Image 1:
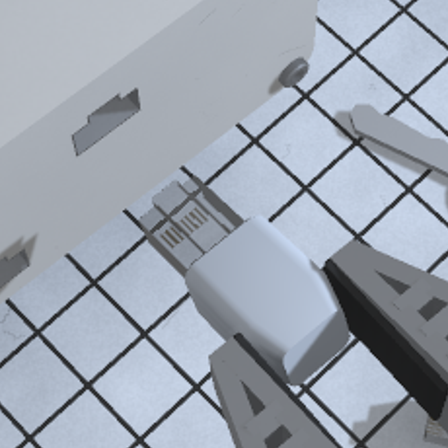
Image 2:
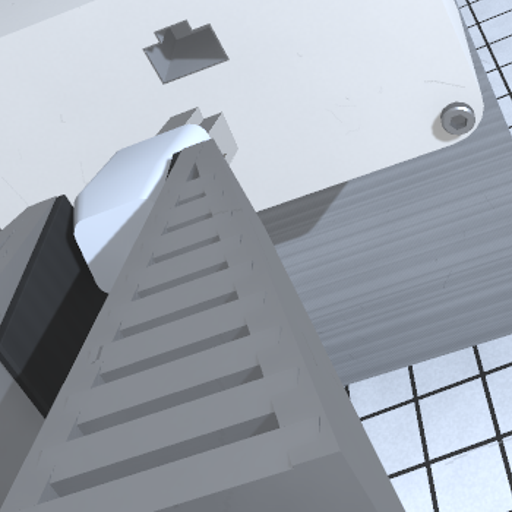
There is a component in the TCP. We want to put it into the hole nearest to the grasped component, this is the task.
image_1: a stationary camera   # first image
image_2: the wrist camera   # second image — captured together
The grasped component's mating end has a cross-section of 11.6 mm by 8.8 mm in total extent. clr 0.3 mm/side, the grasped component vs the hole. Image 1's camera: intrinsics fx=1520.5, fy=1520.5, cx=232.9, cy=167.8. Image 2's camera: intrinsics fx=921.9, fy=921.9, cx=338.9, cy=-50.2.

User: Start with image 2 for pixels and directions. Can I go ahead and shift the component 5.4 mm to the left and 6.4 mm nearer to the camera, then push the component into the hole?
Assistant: No. Tilt the component's back end 10 degrees to the right and 13 degrees further from the camera, pivoting on its leading end. Then make that move, and guide it straight in.
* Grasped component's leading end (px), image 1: x=171, y=208
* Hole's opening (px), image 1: x=106, y=122
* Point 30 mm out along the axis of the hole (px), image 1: x=229, y=259
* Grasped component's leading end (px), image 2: x=198, y=141
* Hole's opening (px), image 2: x=186, y=54
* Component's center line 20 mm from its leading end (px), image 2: x=163, y=193
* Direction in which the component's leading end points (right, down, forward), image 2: [0.10, -0.16, 0.98]
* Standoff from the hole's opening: 14.9 mm
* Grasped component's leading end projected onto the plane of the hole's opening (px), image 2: x=209, y=91
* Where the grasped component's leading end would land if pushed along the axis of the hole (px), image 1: x=113, y=143
